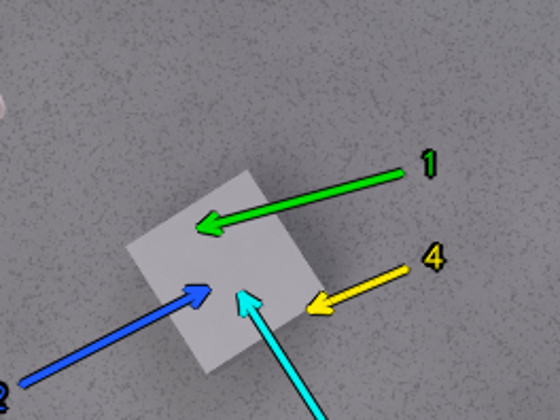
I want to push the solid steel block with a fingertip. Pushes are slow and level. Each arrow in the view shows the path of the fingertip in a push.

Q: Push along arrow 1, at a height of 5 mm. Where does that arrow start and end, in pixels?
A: From [400, 173] to [200, 228]

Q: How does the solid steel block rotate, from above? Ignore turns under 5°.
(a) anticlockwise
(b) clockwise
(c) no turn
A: a
